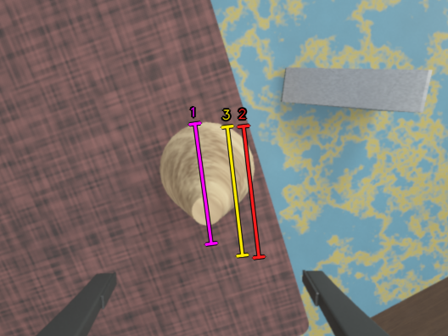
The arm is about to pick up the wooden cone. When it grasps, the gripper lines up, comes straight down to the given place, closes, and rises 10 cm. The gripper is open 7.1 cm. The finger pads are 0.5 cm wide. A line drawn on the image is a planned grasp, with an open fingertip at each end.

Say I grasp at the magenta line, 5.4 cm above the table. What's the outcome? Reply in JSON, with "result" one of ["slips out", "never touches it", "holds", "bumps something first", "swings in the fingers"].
{"result": "holds"}
